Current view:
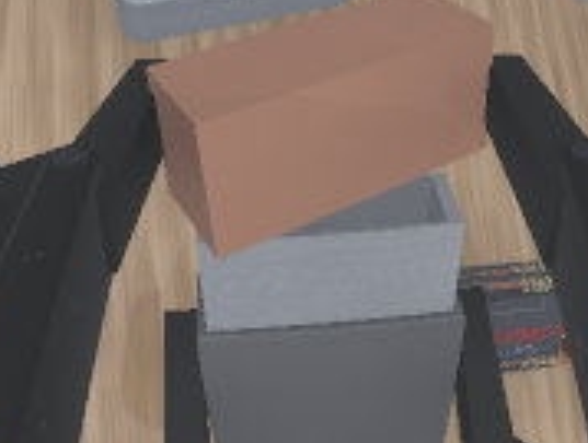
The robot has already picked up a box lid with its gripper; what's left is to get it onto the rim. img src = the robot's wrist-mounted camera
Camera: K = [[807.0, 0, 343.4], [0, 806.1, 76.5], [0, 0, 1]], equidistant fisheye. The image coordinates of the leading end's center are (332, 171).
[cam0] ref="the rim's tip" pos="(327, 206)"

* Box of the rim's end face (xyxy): [195, 172, 465, 243]
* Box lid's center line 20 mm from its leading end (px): (326, 66)
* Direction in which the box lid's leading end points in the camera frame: [0.04, 0.87, 0.49]
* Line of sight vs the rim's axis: 52 degrees
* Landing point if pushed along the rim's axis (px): (332, 225)
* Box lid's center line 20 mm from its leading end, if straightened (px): (333, 66)
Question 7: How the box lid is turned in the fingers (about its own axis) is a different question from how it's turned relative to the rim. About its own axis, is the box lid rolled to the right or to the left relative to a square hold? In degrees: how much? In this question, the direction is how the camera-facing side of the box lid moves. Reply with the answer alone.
Right, 31 degrees
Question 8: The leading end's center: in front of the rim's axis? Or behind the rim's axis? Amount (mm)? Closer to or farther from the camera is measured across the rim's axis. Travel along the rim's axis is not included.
In front, 5.2 mm
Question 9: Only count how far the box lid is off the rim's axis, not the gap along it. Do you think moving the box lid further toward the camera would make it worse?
Yes
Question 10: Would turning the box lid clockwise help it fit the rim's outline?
Yes.
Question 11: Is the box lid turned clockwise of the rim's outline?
No.
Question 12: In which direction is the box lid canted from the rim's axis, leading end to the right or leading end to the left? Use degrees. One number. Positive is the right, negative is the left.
3
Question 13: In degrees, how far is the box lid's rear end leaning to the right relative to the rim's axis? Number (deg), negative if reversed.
-3
